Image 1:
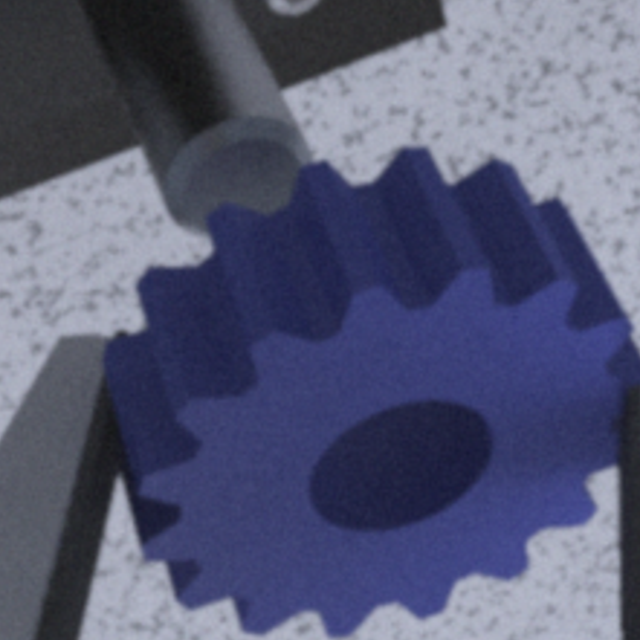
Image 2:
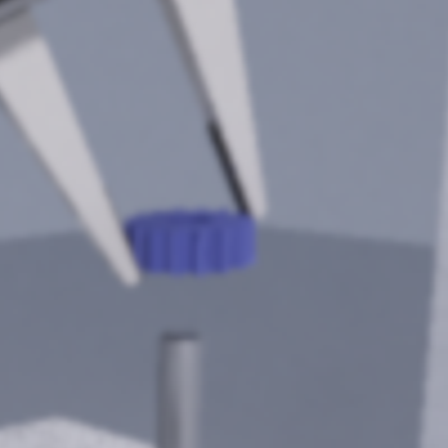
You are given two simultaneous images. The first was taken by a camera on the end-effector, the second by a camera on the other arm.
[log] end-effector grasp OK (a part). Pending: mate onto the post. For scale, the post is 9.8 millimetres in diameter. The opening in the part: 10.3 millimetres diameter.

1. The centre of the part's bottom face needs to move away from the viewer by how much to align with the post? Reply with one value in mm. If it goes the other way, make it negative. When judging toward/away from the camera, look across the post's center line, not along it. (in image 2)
-1.5
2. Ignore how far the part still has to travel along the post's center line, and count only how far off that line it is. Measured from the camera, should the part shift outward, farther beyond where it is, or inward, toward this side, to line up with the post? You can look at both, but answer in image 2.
Inward
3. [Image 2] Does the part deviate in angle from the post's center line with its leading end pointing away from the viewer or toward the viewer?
away
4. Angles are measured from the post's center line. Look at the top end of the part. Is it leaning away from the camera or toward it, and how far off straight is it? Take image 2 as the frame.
Toward the camera, 4 degrees
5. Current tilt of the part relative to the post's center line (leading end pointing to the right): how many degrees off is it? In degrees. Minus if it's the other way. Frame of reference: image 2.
1
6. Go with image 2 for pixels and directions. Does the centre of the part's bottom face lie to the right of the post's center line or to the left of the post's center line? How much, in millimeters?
right, 1.1 mm
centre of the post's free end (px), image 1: (243, 189)
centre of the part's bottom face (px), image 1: (350, 340)
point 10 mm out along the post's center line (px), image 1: (292, 293)
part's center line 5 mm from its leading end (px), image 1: (377, 405)
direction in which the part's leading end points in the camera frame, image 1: [-0.29, -0.61, 0.74]
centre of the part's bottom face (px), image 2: (188, 261)
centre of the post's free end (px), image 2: (181, 332)
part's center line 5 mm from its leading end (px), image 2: (188, 239)
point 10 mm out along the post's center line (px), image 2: (182, 288)
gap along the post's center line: 15.6 mm
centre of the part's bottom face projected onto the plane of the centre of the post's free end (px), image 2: (186, 331)
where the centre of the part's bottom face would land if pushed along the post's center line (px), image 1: (267, 172)
